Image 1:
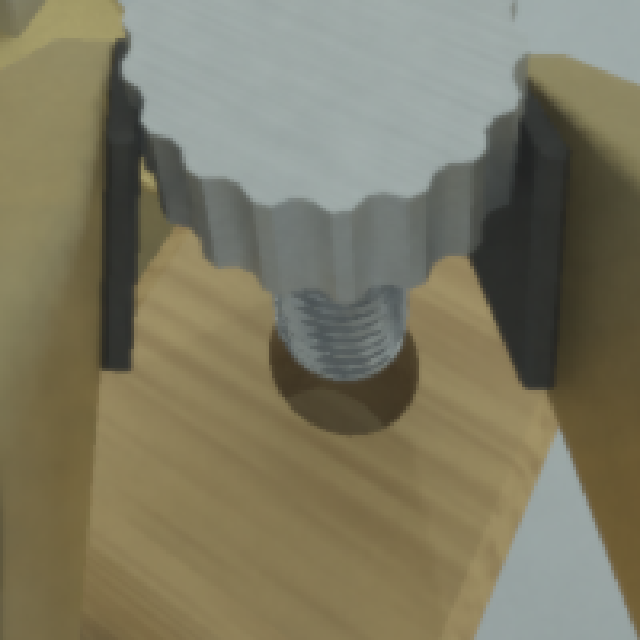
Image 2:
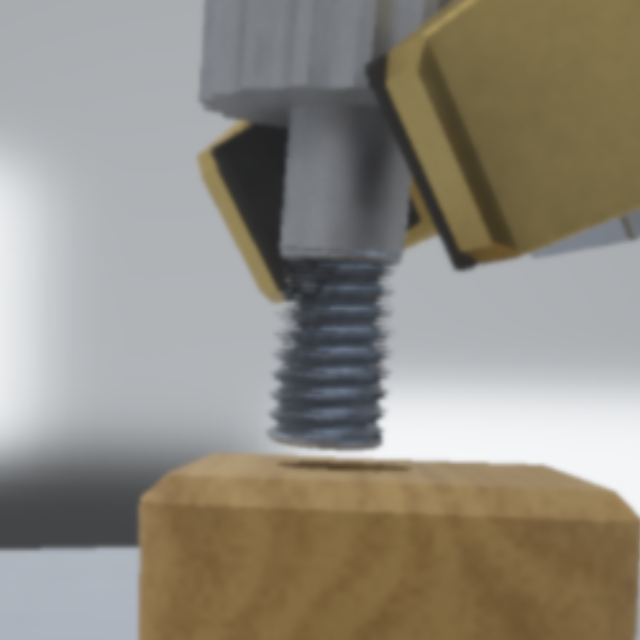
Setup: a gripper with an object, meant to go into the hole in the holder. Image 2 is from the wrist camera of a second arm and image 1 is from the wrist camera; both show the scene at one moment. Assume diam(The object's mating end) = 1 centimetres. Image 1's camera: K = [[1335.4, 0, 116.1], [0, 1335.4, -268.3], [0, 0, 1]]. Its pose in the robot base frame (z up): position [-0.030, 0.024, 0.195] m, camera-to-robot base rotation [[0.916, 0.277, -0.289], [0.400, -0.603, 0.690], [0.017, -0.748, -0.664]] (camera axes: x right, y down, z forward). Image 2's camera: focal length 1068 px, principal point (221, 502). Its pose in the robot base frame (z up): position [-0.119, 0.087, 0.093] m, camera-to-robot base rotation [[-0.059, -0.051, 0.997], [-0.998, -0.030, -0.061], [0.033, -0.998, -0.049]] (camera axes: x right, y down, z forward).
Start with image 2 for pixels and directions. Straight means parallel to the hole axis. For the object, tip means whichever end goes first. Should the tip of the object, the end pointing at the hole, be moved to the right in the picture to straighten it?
Yes

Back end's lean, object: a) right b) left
a

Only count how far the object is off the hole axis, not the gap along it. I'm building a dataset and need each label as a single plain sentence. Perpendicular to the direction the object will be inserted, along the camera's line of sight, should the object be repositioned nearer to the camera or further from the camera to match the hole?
It should be repositioned further from the camera.

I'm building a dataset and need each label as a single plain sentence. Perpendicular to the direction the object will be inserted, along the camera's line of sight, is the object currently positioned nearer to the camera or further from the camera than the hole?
It is positioned nearer to the camera.

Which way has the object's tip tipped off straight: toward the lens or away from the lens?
Away from the lens, by 6°.

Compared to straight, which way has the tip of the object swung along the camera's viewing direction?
Away from the camera

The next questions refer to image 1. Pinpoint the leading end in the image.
(341, 319)

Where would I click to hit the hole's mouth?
(343, 358)

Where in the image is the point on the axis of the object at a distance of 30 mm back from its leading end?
(322, 80)

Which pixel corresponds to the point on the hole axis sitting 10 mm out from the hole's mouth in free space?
(354, 292)

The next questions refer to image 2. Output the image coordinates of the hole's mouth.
(343, 466)

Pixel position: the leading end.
(324, 441)

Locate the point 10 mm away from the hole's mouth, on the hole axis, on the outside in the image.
(348, 344)

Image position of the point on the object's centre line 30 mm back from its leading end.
(359, 53)

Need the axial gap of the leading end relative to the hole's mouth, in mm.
2 mm

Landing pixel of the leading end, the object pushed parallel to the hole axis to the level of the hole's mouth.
(323, 466)

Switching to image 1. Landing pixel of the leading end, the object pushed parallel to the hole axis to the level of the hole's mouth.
(339, 332)
